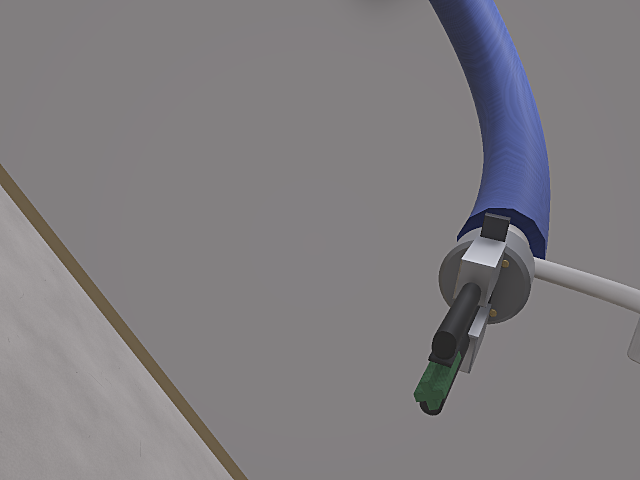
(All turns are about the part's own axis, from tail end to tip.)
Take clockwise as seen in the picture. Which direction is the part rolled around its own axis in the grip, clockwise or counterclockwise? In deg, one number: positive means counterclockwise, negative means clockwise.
30
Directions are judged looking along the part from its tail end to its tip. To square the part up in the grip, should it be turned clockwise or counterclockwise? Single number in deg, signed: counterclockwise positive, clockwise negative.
30
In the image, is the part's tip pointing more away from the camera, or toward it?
toward
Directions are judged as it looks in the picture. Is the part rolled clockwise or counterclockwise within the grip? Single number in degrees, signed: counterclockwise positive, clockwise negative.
30
